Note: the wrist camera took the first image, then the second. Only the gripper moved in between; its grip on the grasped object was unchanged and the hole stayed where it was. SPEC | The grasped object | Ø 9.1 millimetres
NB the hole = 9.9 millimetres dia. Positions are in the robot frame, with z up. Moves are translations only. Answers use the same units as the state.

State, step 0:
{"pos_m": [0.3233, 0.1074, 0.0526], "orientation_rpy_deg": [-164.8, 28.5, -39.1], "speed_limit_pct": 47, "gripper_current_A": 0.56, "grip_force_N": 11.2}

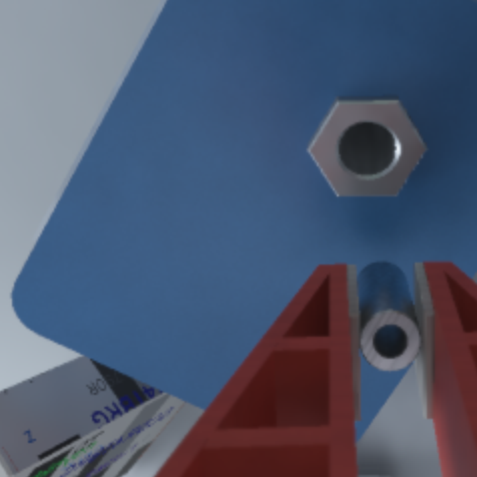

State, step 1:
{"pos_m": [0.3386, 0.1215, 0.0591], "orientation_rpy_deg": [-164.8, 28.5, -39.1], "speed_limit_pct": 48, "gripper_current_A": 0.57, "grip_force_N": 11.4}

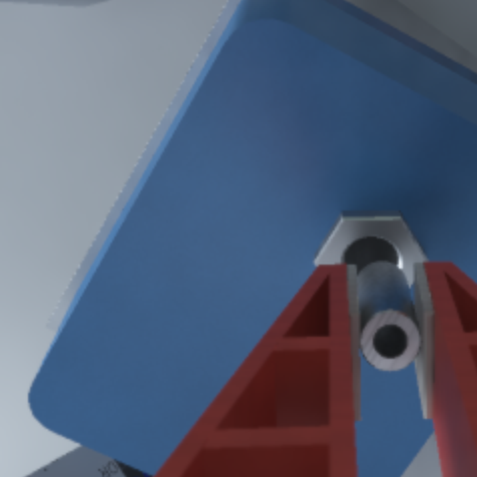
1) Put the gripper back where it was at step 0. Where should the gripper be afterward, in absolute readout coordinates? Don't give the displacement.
[0.3233, 0.1074, 0.0526]

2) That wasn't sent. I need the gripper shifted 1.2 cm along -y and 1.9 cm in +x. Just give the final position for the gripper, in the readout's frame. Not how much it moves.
[0.3576, 0.1095, 0.0591]
